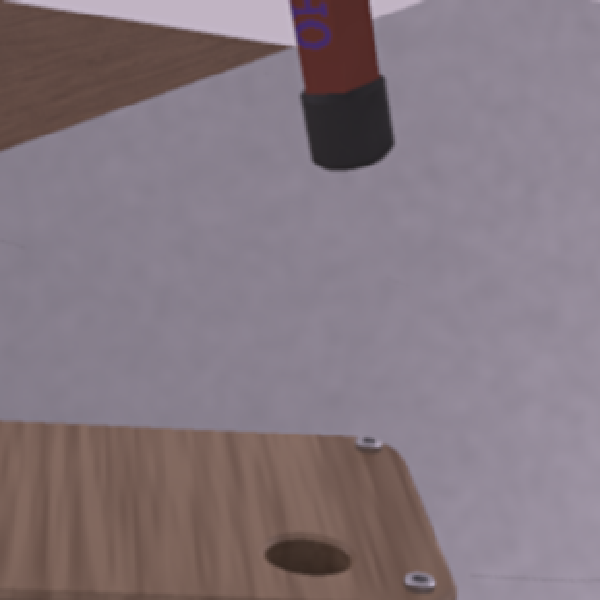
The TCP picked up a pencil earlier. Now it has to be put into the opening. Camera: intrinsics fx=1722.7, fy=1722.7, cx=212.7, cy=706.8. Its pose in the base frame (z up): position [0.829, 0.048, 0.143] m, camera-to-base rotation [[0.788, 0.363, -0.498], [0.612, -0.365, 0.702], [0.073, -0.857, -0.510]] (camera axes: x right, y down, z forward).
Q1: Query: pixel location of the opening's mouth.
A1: [308, 553]

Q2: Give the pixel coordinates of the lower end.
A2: [353, 157]

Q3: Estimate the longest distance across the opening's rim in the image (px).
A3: 88 px

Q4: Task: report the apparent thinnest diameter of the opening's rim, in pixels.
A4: 37 px

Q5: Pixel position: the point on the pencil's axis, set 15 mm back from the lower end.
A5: [335, 41]

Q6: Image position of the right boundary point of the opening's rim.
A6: [352, 558]

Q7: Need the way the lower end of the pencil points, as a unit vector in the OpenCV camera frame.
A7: [0.20, 0.79, 0.58]

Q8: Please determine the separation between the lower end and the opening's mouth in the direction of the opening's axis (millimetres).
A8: 45.8 mm

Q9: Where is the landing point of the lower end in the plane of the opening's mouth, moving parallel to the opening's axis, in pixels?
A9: [317, 482]

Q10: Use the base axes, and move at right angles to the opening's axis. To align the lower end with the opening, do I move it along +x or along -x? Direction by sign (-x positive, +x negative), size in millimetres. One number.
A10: -12.7

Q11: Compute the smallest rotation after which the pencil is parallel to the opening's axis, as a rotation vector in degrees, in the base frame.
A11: [-14, 9, 0]

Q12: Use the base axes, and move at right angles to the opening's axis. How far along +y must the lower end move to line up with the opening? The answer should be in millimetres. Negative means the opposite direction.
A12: -20.2

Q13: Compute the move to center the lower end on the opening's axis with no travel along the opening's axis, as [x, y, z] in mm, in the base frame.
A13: [12.7, -20.2, 0.0]

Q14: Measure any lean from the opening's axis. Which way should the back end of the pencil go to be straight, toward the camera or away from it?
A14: Away from the camera, by 7°.

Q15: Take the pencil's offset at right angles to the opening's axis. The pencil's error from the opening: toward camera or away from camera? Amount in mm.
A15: Away from camera, 23.9 mm.

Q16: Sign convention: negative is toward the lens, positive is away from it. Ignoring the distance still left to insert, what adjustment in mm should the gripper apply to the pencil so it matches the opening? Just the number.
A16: -23.9

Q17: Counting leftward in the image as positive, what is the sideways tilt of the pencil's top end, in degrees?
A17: 15°

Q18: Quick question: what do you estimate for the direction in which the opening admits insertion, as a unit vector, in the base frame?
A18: [0.00, 0.00, -1.00]

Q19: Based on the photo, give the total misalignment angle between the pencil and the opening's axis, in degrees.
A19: 17°
